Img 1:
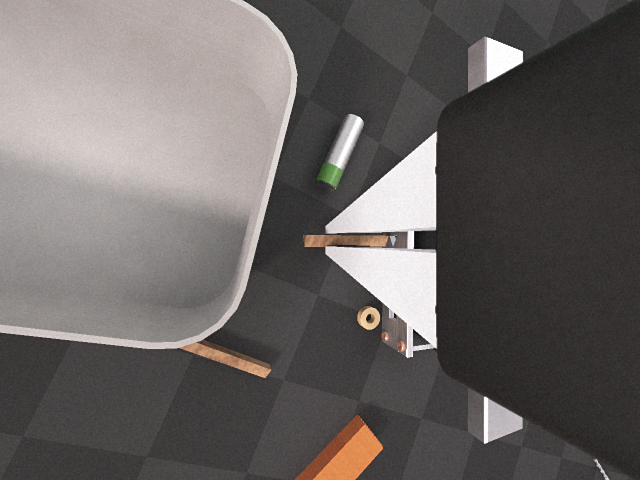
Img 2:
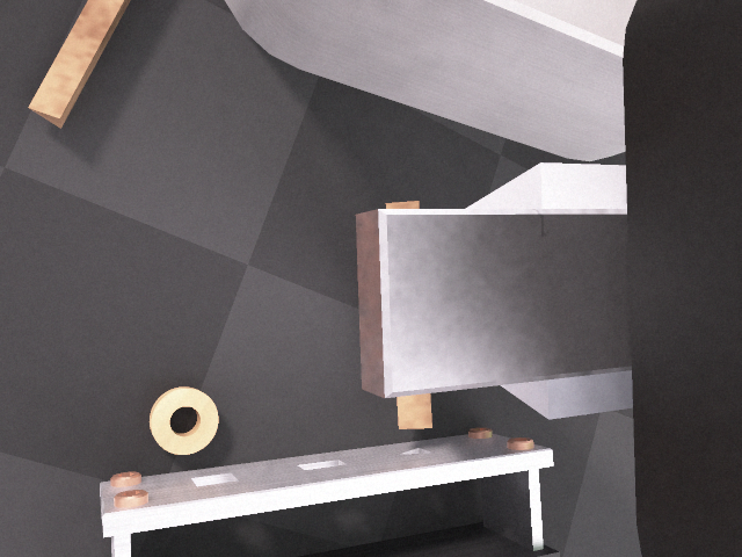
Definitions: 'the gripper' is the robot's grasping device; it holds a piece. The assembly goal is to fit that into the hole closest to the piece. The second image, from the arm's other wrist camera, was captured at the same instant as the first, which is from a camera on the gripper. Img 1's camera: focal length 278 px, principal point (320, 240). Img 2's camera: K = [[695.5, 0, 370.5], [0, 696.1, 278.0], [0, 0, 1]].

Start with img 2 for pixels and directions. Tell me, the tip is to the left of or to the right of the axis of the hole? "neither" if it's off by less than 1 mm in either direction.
neither

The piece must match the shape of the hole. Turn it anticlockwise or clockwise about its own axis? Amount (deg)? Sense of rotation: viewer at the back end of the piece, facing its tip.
0°
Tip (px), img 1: (385, 239)
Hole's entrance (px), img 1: (393, 239)
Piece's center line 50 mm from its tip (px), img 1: (315, 239)
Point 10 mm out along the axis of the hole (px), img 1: (380, 239)
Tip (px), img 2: (416, 427)
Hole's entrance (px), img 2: (417, 451)
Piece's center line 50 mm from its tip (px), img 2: (404, 229)
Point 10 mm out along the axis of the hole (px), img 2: (415, 411)
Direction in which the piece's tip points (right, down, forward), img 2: [0.06, 1.00, -0.05]
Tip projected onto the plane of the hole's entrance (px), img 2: (417, 451)
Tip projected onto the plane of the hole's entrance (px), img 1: (393, 239)
